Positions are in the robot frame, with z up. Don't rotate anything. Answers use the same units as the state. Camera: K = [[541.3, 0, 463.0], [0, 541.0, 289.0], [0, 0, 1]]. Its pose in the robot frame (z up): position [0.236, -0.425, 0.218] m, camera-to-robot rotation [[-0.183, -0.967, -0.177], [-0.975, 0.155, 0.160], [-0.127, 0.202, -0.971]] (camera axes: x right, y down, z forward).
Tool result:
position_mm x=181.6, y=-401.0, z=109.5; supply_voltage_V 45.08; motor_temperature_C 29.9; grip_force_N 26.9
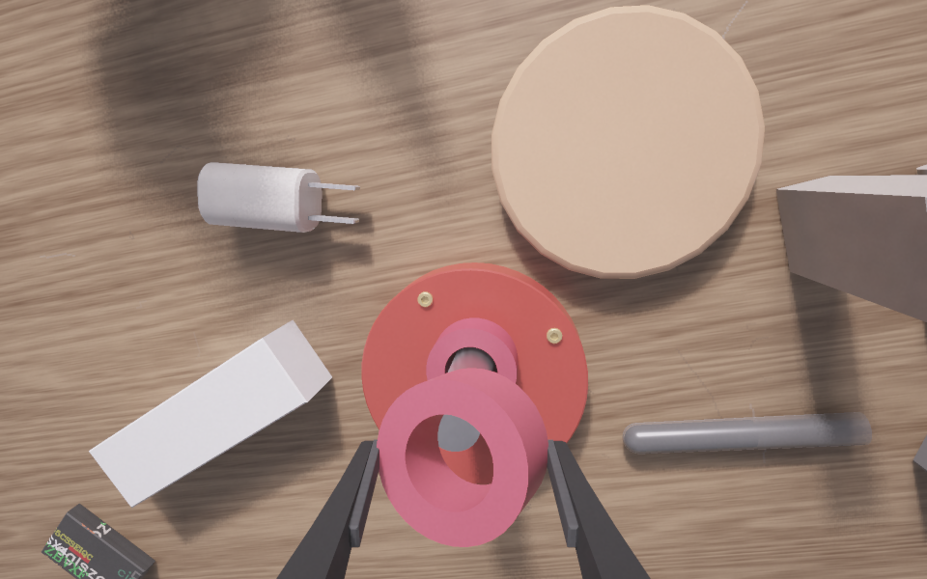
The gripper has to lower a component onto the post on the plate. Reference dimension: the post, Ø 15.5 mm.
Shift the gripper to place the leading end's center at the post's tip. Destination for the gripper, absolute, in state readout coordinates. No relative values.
x=172.1, y=-389.3, z=79.5
